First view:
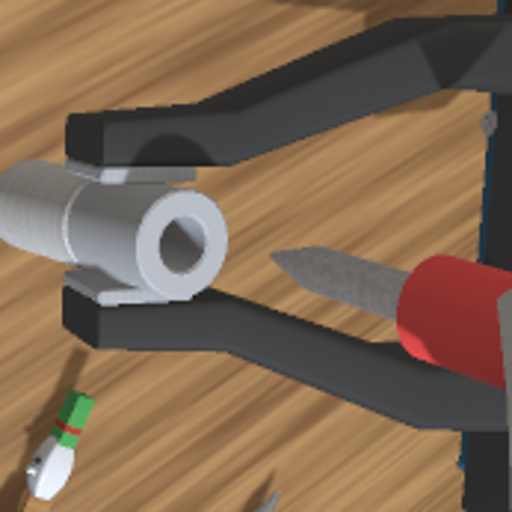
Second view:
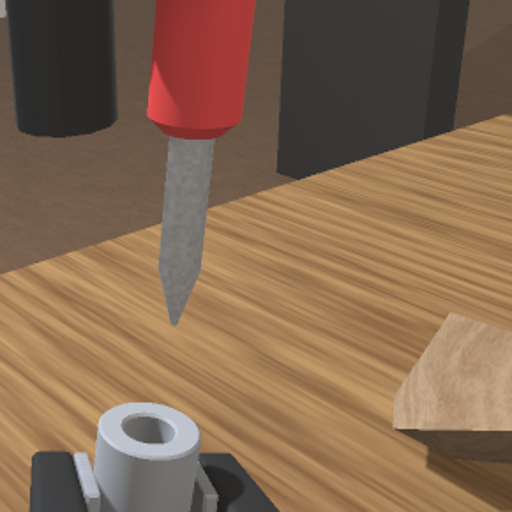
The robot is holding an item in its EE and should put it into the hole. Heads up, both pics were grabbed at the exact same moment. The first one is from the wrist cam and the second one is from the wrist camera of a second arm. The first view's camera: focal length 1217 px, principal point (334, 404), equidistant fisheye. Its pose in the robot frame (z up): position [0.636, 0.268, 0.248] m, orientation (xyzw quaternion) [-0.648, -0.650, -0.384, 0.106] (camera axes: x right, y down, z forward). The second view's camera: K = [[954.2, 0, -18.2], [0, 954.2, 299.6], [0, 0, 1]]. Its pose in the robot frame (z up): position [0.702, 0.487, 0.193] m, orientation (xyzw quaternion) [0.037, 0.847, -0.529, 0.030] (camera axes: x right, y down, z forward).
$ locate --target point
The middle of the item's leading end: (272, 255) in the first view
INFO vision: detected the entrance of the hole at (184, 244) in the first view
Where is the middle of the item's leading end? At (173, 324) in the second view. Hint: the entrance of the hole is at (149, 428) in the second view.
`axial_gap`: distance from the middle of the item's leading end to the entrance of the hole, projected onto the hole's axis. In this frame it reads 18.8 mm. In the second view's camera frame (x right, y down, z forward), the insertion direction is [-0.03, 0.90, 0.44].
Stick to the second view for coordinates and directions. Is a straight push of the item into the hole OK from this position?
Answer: Not yet. Move the item 1.5 mm left and 1.0 mm away from the camera. Then push it straight in.
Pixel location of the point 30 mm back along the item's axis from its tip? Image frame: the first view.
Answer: (431, 305)
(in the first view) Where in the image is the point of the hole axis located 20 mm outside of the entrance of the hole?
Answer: (269, 266)
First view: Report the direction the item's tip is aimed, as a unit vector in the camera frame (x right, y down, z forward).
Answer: [-0.64, -0.28, 0.72]
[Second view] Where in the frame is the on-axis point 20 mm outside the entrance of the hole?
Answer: (164, 312)
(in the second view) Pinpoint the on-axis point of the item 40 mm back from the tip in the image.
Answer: (201, 43)
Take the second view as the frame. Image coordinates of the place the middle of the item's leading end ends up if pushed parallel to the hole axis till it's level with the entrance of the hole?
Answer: (159, 433)
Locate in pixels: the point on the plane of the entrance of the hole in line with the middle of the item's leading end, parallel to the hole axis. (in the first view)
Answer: (192, 235)
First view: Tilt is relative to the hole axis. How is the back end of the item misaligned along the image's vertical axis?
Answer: Tilted down
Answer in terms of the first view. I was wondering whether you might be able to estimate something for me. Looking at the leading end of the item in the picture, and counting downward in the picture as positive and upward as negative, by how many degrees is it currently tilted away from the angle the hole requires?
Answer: -2°
